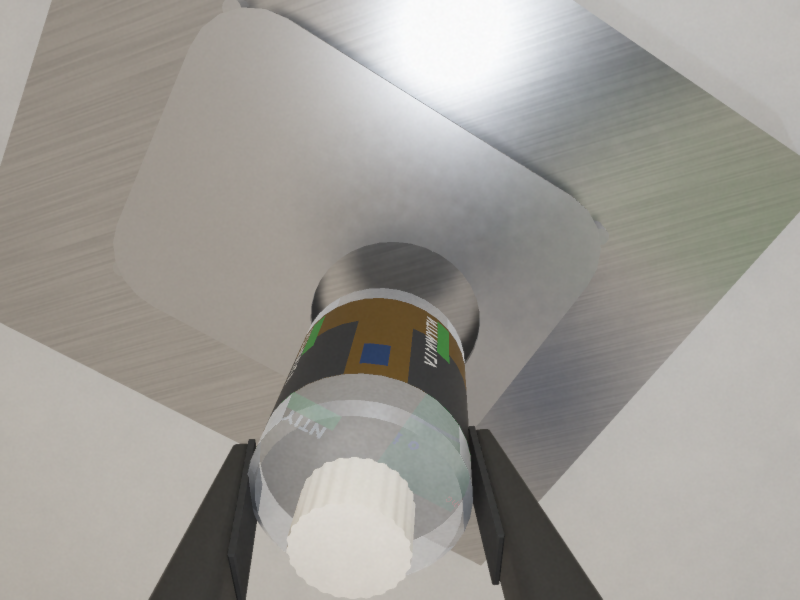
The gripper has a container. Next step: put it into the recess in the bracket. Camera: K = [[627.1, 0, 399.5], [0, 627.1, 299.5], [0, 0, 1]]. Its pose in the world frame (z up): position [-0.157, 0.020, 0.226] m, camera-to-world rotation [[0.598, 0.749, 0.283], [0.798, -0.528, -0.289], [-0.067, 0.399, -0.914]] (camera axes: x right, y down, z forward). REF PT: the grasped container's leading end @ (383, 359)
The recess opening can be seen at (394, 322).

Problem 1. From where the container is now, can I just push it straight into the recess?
Yes. It's lined up and straight, so slide it straight in.
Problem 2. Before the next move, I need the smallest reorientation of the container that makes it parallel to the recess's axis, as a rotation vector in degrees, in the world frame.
[0, 0, 0]
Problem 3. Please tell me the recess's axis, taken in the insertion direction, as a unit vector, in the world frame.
[0.00, 0.00, -1.00]
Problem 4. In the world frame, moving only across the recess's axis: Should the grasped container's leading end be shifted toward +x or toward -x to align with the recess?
+x
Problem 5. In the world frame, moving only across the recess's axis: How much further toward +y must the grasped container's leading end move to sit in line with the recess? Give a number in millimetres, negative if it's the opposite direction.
-0.6
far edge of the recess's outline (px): (381, 393)
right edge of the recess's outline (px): (477, 337)
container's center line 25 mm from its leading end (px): (374, 411)
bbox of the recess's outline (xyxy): [310, 242, 479, 395]
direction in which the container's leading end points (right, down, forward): [0.06, -0.40, 0.92]
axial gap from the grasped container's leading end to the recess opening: 27.4 mm
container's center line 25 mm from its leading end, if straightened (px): (373, 411)
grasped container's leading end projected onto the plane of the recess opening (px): (391, 316)
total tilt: 0.3 degrees
